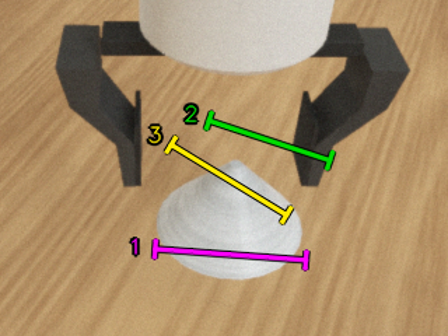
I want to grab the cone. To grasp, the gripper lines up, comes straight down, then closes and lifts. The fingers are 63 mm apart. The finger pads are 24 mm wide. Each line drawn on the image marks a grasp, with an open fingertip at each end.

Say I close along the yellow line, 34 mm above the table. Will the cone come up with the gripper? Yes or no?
No
